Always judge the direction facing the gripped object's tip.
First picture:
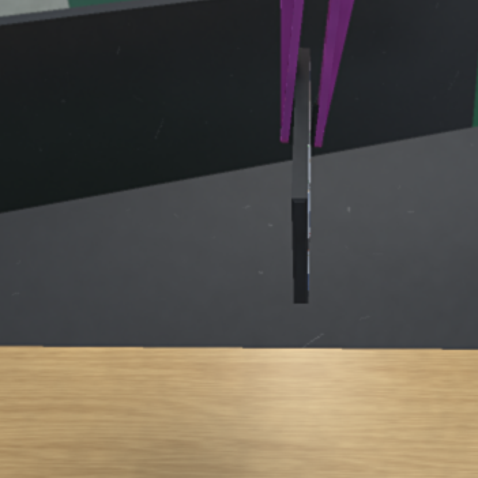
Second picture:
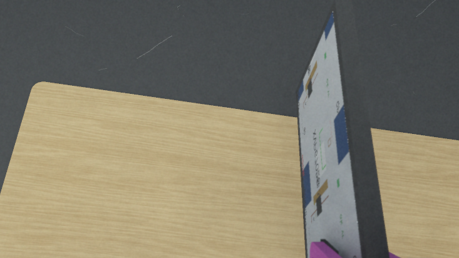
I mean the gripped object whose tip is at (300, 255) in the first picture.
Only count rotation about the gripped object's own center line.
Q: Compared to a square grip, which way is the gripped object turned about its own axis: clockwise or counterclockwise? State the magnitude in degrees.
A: Counterclockwise, 7°
